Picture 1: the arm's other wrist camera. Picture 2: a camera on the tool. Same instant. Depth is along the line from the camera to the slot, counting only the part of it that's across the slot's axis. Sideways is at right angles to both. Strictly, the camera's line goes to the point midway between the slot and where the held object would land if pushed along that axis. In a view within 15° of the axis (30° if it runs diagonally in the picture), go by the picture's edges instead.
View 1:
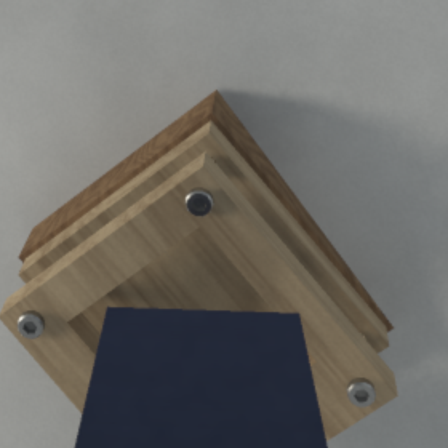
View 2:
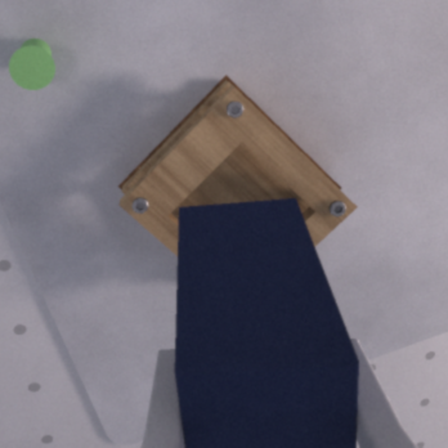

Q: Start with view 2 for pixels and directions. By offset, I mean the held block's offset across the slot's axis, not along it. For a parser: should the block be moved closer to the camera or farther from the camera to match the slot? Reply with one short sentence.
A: It should be moved closer to the camera.
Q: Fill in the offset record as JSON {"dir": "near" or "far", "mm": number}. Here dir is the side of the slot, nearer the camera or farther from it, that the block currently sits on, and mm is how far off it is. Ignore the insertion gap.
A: {"dir": "far", "mm": 2.2}
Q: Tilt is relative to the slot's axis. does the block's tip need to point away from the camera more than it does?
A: yes
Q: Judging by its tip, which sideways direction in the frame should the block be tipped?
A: Left
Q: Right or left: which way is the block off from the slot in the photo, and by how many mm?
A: Left, 5.3 mm
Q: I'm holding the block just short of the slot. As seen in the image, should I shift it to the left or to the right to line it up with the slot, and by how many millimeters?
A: To the right, 5.3 mm
